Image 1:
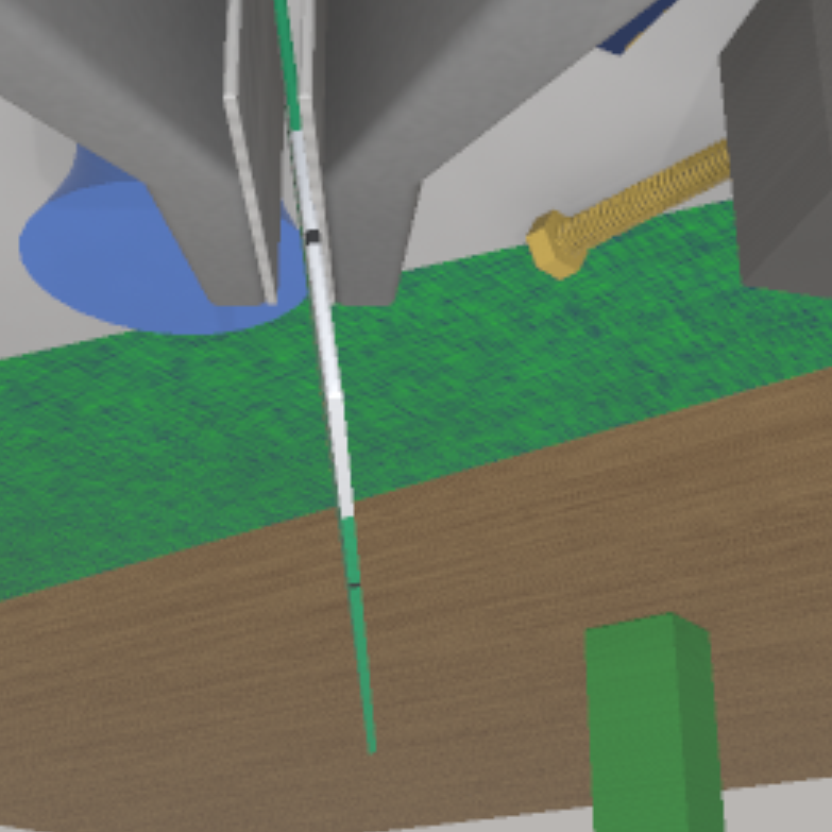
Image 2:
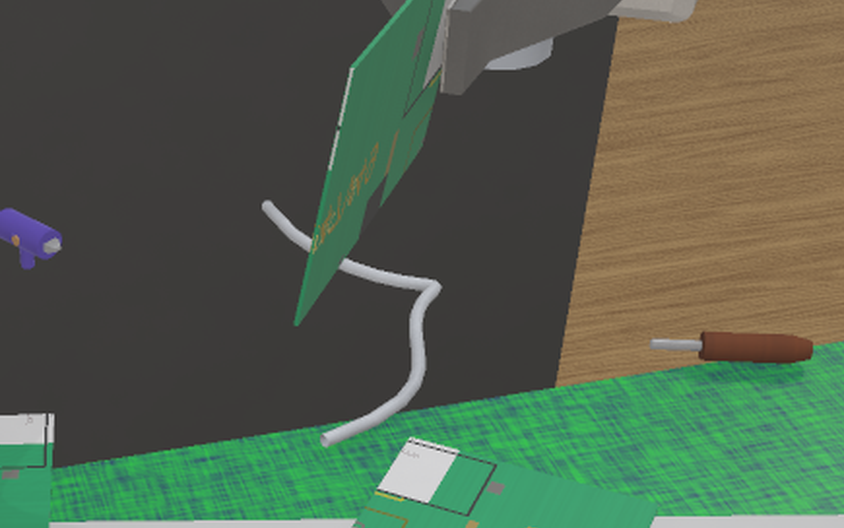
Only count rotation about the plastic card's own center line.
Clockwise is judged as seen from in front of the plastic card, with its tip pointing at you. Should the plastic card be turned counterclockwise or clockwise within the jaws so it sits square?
Counterclockwise
